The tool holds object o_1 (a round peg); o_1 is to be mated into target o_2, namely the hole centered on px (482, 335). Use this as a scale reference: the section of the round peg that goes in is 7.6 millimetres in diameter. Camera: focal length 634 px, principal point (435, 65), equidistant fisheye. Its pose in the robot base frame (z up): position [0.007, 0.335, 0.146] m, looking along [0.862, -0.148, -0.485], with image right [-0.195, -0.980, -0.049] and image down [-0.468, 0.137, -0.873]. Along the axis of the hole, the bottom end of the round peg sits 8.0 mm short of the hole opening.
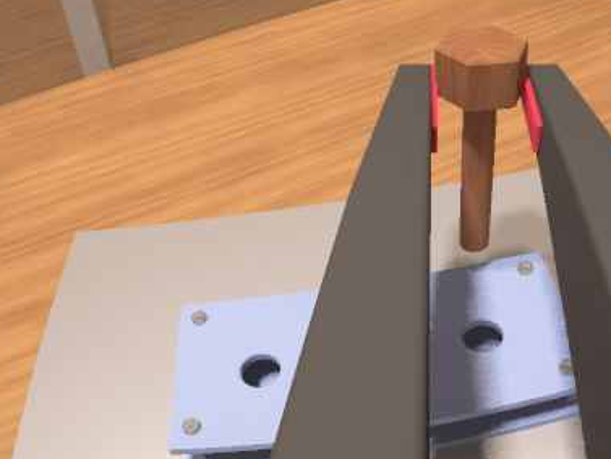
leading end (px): (473, 242)
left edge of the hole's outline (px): (461, 335)
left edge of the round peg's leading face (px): (459, 241)
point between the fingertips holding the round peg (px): (478, 75)
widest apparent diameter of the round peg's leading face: 30 px
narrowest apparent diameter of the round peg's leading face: 20 px
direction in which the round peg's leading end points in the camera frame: [0.00, 0.89, 0.46]
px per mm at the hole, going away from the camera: 3.3
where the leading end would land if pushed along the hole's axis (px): (474, 263)
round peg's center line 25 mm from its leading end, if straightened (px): (472, 165)
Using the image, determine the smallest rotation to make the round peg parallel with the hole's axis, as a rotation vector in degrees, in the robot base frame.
[-3, -1, 0]
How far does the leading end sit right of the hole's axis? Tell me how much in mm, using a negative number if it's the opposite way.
-2
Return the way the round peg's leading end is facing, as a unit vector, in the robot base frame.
[-0.02, 0.05, -1.00]
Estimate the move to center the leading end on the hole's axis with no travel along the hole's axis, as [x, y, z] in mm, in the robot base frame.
[-23.6, 3.7, 0.0]
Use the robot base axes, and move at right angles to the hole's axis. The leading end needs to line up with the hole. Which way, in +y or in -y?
+y
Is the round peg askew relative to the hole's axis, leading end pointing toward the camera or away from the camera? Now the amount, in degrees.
2° toward
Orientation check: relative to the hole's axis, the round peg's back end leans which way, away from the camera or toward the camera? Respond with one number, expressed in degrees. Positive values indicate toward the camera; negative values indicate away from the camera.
-2
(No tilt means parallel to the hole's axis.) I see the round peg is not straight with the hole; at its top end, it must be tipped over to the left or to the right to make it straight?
It must be tipped to the left.
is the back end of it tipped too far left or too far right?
right
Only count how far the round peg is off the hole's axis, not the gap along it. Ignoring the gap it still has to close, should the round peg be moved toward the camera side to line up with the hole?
Yes
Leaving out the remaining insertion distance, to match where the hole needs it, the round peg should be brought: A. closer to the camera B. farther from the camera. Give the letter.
A
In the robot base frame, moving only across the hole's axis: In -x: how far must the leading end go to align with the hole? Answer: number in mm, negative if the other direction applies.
24
